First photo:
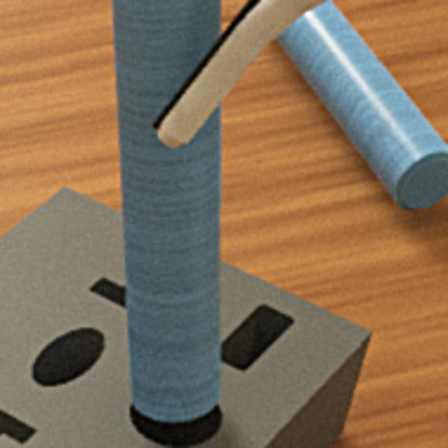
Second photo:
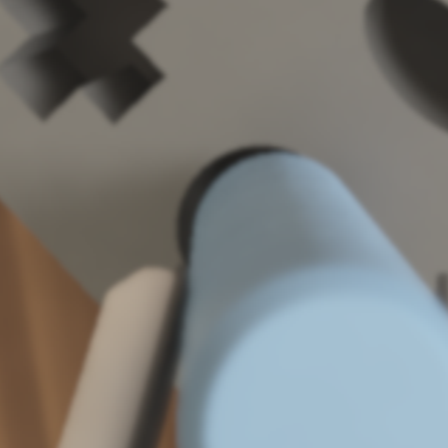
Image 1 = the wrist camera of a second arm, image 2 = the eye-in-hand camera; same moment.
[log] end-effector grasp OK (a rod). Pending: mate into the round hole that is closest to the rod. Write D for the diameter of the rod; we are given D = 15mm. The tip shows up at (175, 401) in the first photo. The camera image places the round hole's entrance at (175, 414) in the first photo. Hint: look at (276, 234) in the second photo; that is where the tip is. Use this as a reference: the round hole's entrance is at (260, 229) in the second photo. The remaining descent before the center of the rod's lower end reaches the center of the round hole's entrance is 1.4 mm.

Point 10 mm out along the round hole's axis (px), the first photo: (182, 371)
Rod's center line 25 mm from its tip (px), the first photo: (172, 272)
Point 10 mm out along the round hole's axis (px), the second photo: (241, 251)
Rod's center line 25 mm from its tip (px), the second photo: (286, 268)
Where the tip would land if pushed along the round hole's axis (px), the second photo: (278, 231)
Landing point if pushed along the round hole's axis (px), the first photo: (174, 406)
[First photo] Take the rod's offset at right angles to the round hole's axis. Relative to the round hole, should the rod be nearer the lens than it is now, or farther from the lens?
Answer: Nearer
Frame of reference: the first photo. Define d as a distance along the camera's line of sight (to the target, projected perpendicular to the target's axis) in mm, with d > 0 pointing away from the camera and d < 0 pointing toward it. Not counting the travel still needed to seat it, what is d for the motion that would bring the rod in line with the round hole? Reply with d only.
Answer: -2
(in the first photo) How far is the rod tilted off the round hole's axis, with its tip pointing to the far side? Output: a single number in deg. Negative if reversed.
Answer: -8
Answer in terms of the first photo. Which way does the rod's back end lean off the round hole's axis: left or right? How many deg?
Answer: 8 degrees left
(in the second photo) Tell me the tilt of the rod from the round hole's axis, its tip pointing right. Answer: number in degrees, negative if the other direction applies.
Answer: -10
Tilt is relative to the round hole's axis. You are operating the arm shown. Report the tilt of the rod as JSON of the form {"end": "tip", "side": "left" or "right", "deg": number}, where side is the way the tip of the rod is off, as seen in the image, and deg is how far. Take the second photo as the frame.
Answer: {"end": "tip", "side": "left", "deg": 10}
